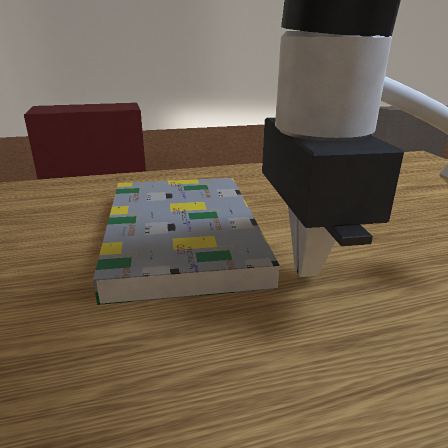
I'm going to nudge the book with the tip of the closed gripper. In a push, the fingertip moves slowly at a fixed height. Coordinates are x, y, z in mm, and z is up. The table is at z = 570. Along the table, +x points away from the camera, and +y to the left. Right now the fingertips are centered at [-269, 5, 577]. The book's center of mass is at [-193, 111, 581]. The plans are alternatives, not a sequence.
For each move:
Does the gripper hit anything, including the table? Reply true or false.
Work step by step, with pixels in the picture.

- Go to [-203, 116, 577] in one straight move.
Path of the gripper's tip: [306, 272] to [175, 233]
Height above the table: 7 mm to 7 mm
After 22 mm, a finger hits the book at [274, 256].
Answer: true

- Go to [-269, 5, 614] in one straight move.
Path of the gripper's tip: [306, 272] to [311, 230]
Height above the table: 7 mm to 44 mm
Nothing is in the way.
Answer: false

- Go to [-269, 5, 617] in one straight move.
Path of the gripper's tip: [306, 272] to [311, 227]
Height above the table: 7 mm to 47 mm
Nothing is in the way.
Answer: false

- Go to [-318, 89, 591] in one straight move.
Path of the gripper's tip: [306, 272] to [196, 295]
Height above the table: 7 mm to 21 mm
After 19 mm, a finger hits the book at [277, 262].
Answer: true

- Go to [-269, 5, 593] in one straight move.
Path of the gripper's tip: [306, 272] to [308, 255]
Height above the table: 7 mm to 23 mm
Nothing is in the way.
Answer: false
